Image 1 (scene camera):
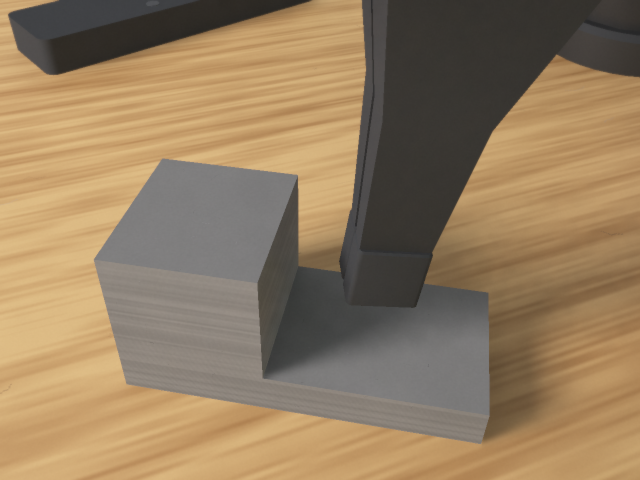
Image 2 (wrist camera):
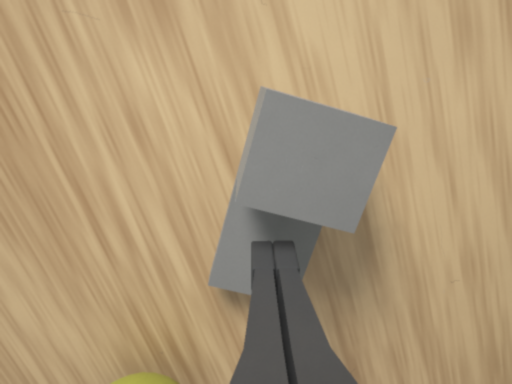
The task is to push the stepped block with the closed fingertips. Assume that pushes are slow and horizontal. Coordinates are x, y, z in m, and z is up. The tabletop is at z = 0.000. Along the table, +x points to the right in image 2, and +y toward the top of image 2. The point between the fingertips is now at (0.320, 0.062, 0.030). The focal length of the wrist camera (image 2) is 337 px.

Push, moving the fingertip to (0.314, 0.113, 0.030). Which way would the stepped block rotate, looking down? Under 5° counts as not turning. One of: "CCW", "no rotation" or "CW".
CW
